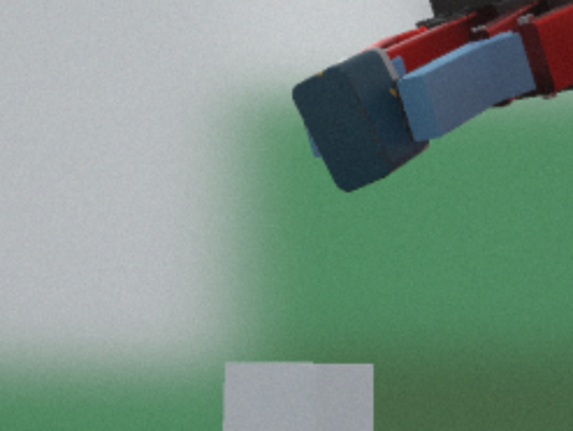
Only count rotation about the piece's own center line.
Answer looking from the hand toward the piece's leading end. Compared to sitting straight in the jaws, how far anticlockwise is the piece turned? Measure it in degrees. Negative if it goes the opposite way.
-12

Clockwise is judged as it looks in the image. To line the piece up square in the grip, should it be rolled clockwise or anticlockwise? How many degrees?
12° clockwise

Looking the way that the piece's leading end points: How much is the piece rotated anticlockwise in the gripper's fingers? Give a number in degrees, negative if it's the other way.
-12

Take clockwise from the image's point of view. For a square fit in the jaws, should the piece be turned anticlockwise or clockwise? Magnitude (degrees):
12° clockwise
